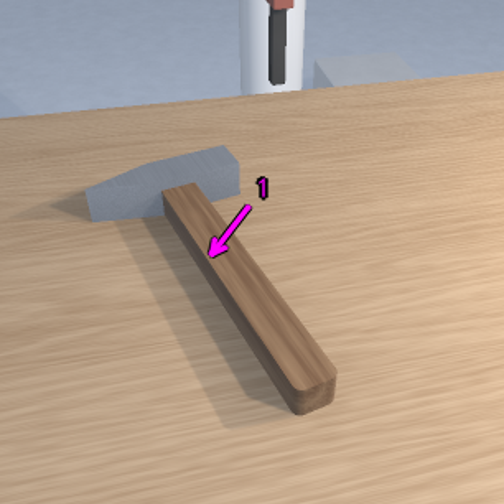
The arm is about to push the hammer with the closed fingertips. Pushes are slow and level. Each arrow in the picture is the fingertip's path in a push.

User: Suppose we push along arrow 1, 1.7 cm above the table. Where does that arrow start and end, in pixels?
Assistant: From (248, 207) to (212, 254)

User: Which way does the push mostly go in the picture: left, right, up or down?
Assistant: down

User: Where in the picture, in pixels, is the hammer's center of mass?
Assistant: (182, 192)

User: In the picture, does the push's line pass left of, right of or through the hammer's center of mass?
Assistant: Right of it

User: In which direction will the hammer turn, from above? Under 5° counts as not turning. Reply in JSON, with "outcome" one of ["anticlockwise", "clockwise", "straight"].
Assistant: {"outcome": "clockwise"}
